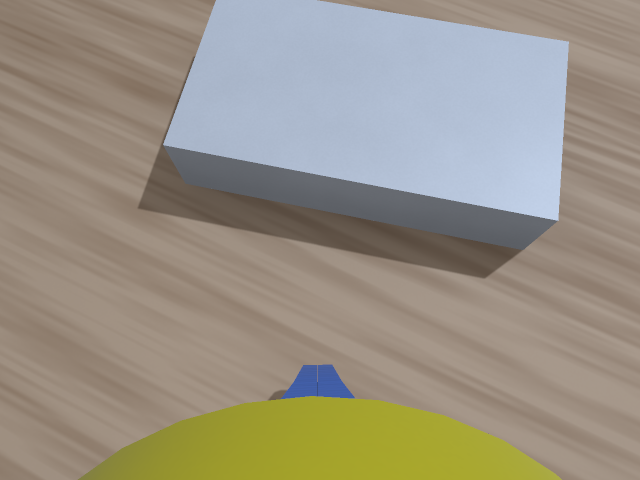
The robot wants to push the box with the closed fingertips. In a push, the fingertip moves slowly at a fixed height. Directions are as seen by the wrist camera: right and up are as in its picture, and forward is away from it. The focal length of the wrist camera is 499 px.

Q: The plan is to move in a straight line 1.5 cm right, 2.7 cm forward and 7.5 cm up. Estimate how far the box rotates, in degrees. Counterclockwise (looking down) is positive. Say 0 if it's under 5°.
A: 0
